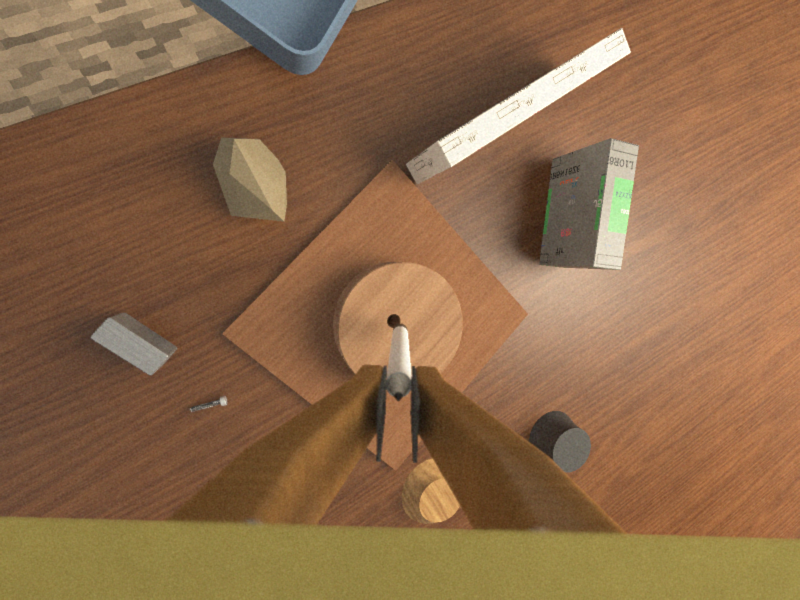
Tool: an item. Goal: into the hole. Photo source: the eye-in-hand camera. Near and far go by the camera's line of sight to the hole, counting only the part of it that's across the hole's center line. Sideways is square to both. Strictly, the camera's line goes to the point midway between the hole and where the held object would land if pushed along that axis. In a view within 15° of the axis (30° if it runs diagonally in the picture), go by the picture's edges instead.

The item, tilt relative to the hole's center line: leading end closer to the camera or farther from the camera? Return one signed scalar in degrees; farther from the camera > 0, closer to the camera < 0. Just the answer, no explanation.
16
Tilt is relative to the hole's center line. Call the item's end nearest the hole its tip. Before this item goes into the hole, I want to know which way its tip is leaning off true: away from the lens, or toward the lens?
Away from the lens
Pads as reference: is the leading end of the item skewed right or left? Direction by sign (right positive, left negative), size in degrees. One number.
0
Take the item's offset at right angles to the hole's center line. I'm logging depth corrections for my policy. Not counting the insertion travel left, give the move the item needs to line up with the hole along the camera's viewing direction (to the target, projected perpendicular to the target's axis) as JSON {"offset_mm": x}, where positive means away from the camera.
{"offset_mm": -2.1}
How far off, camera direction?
2.1 mm too far from the camera.
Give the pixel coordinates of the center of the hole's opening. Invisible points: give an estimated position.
(393, 321)
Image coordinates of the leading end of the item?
(400, 330)
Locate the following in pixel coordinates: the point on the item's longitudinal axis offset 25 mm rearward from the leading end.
(400, 336)
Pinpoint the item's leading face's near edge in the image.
(395, 327)
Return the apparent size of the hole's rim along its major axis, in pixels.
14
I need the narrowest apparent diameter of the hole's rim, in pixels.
13
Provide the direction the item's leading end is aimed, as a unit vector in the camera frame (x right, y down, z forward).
[0.01, -0.10, 1.00]
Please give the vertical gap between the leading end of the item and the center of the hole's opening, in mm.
17.2
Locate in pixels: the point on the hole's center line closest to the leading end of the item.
(400, 324)
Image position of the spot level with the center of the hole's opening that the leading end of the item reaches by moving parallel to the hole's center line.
(393, 326)
